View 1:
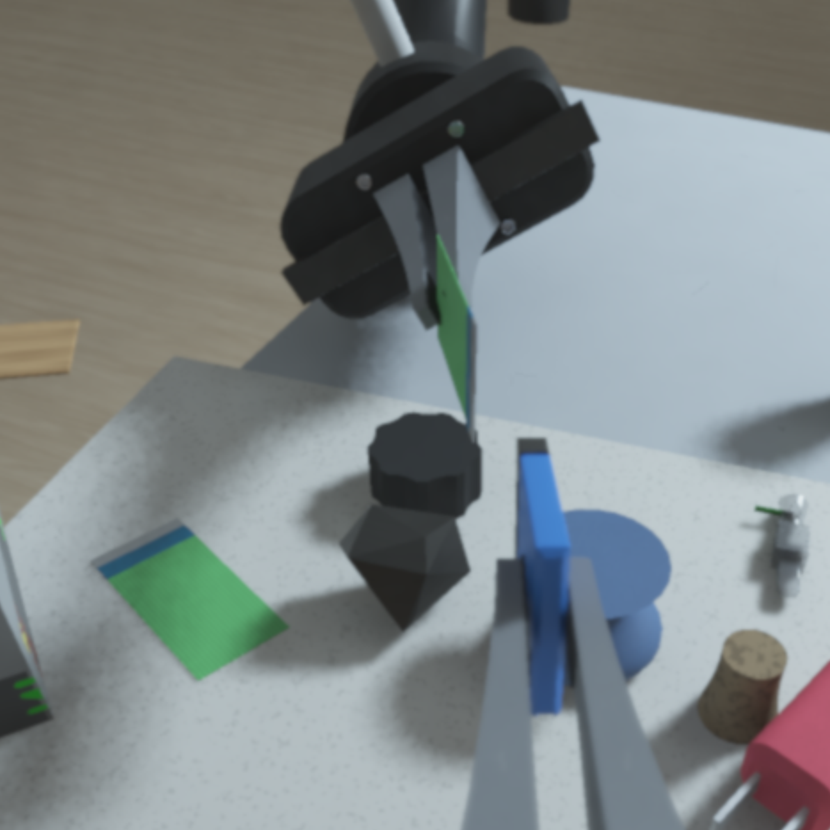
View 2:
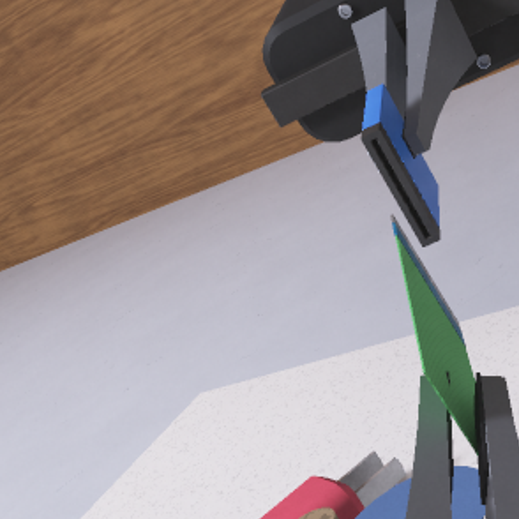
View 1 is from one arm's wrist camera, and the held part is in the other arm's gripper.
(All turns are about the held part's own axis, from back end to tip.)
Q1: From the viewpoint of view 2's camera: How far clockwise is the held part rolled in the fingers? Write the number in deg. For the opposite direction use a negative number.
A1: -30

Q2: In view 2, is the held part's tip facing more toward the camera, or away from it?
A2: away

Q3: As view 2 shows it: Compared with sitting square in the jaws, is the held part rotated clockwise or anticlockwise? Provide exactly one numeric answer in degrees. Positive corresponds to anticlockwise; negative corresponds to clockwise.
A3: 30

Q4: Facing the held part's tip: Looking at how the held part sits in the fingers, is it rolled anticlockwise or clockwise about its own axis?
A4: clockwise
